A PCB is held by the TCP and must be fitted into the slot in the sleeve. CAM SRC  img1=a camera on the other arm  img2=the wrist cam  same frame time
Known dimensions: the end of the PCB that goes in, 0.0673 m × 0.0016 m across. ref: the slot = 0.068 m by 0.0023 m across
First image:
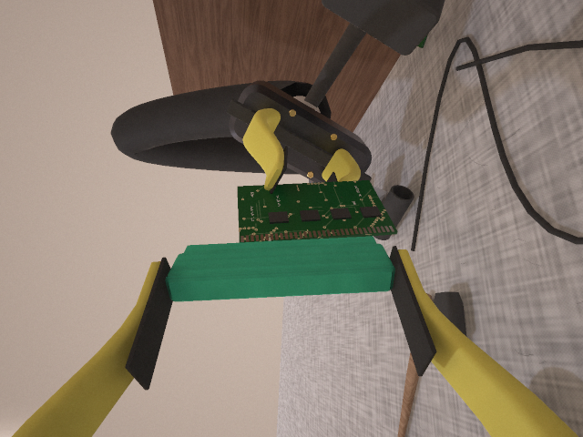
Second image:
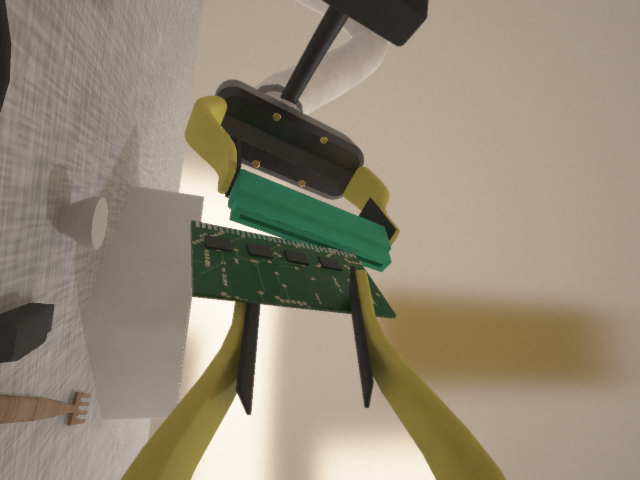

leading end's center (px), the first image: (321, 238)
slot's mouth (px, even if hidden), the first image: (280, 248)
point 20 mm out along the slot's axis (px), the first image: (280, 225)
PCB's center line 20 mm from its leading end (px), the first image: (311, 207)
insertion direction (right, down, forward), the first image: [0.02, 0.46, -0.89]
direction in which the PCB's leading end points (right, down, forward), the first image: [0.14, 0.67, -0.72]
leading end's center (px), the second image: (281, 239)
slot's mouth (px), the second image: (317, 243)
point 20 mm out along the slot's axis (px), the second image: (321, 281)
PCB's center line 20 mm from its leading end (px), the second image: (293, 271)
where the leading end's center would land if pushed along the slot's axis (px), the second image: (281, 229)
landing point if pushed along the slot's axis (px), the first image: (322, 245)
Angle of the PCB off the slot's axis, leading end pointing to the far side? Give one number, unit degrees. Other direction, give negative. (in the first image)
16
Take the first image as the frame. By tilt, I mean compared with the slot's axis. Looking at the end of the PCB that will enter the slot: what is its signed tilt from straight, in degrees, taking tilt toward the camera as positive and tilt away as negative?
-16°
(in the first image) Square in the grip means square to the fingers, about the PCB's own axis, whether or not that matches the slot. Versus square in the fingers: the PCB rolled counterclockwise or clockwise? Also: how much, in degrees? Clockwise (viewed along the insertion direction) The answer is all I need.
26 deg clockwise
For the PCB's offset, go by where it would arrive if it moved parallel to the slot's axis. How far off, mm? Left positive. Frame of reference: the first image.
-16.8 mm
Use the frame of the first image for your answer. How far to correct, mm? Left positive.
16.8 mm
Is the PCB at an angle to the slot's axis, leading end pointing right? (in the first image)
yes
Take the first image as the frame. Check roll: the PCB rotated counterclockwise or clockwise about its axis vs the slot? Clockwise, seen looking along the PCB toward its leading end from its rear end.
counterclockwise
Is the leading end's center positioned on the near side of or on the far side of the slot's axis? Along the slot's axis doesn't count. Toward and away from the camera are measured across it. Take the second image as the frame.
near side
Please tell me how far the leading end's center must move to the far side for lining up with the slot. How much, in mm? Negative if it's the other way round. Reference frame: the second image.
8.7
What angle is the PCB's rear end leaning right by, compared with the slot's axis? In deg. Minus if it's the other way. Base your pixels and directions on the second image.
13
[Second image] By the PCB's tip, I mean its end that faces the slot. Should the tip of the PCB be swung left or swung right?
It should be swung right.
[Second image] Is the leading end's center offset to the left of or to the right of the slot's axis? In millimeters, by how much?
14.3 mm left
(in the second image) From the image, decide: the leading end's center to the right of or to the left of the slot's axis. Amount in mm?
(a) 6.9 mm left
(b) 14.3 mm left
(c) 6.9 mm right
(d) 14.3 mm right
b
